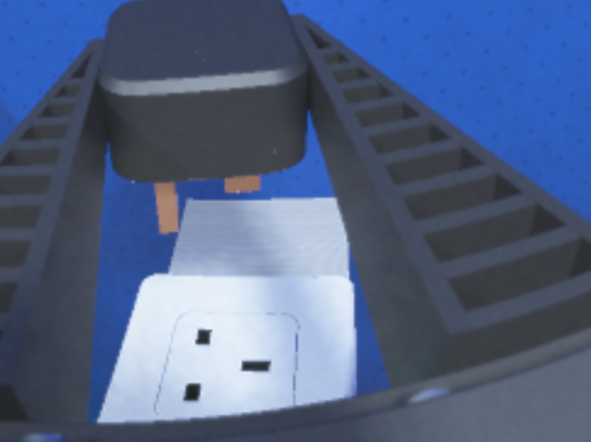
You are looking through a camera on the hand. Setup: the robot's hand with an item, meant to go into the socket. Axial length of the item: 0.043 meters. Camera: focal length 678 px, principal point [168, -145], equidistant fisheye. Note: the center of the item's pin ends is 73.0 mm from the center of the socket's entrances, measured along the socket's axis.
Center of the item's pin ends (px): [210, 190]
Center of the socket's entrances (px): [230, 365]
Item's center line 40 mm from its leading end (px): [200, 43]
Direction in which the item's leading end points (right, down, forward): [0.08, 0.98, 0.20]
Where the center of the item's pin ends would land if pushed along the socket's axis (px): [230, 365]
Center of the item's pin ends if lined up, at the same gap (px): [210, 190]

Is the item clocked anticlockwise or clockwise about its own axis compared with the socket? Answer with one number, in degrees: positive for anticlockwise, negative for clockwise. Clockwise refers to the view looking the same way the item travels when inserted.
+11

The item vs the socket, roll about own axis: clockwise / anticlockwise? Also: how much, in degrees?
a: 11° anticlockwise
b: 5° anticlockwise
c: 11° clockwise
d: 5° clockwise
a

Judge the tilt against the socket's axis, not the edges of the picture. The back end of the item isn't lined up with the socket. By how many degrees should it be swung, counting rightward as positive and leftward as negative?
-2°

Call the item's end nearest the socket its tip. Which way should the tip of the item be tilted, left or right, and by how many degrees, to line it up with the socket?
Right, 2 degrees
